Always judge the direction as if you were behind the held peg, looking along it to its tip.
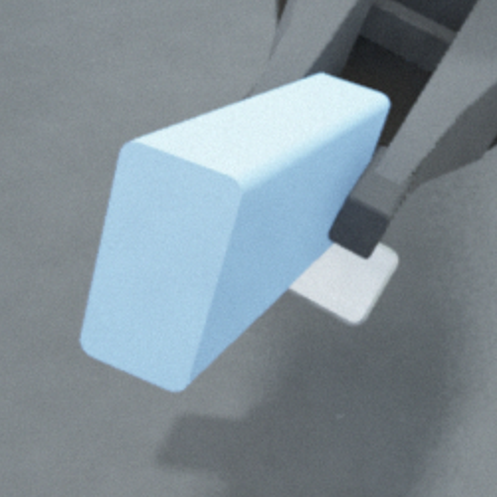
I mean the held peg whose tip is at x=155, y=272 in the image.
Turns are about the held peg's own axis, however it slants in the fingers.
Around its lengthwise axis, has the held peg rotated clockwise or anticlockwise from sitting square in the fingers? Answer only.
clockwise
